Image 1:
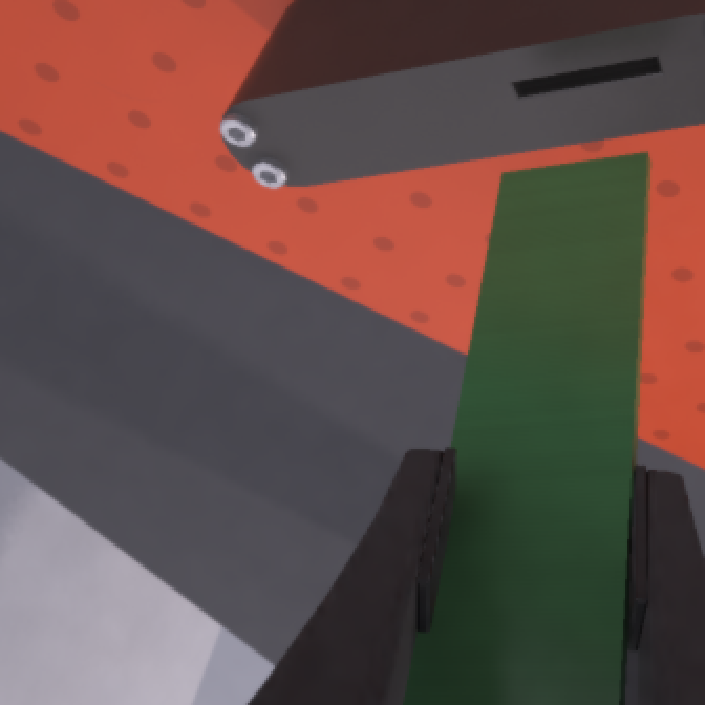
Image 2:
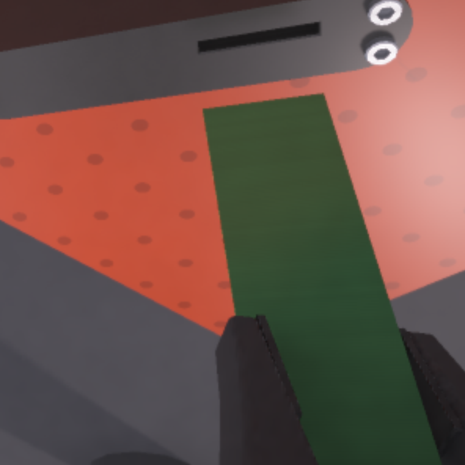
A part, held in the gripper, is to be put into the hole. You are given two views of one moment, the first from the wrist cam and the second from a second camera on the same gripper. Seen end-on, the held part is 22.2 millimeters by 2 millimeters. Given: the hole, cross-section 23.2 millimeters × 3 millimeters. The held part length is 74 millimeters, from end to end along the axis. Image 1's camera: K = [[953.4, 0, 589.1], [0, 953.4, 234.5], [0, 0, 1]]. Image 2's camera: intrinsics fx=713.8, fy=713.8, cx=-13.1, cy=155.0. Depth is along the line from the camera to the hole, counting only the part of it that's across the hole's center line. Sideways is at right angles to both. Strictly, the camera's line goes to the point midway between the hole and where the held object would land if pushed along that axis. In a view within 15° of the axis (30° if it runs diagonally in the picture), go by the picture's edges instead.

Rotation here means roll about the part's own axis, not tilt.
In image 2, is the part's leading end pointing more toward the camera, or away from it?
Away
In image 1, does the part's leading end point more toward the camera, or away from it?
Away
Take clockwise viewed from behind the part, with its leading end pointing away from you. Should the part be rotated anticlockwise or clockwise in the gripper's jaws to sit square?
Clockwise
